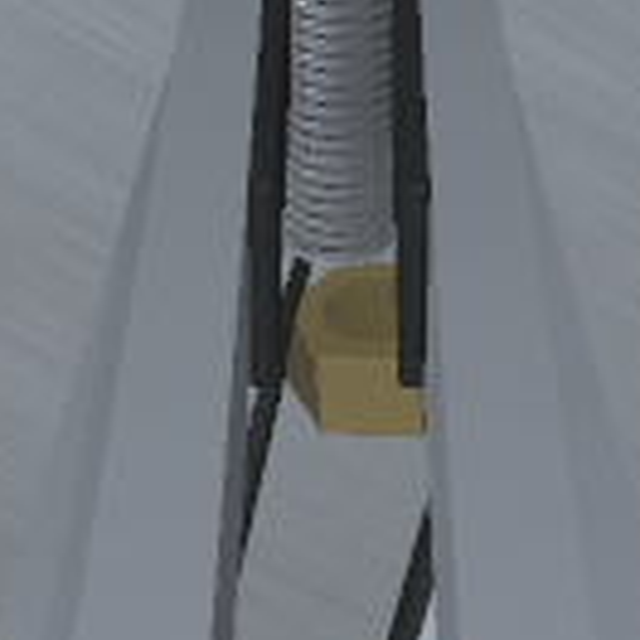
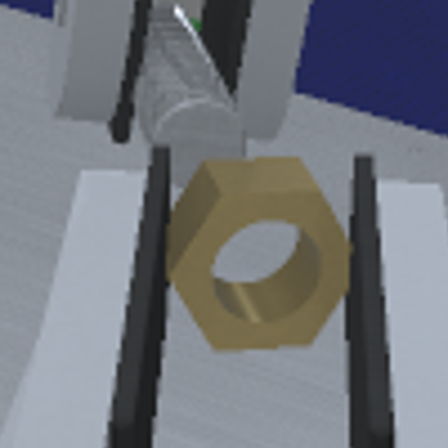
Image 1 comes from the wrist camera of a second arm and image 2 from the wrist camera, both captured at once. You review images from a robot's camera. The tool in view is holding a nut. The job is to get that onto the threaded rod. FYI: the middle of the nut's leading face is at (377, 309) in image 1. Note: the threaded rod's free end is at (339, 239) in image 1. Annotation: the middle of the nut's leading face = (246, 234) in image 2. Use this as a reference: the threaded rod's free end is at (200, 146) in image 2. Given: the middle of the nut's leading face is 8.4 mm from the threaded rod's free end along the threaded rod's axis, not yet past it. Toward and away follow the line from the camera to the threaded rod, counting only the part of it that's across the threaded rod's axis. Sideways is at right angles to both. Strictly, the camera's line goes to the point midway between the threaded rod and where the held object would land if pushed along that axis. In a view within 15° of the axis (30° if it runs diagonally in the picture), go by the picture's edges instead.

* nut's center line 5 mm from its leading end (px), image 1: (380, 363)
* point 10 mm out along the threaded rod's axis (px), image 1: (338, 355)
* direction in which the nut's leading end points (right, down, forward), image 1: [-0.04, -0.90, -0.44]
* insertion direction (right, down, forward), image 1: [0.02, -0.91, -0.42]
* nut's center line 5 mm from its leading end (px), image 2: (261, 261)
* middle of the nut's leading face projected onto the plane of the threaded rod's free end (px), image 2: (228, 193)
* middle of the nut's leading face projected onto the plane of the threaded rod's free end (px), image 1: (379, 212)

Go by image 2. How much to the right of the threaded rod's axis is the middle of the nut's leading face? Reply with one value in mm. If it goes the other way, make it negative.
0.6

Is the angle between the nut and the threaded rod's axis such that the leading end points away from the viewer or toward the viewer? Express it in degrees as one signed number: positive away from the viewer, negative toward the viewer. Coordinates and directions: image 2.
-3.1

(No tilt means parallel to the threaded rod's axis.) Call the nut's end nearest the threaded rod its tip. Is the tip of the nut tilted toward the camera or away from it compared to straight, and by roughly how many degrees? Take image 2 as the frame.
Toward the camera, 3.1°

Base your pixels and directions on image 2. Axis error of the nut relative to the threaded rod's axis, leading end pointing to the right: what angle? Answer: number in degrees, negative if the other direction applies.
-2.2

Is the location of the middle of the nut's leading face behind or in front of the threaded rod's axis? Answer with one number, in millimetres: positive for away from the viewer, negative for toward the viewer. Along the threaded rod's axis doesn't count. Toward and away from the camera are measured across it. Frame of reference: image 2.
4.7

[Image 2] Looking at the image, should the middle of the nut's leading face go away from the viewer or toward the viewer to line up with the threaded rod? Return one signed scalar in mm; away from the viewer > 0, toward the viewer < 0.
-4.7
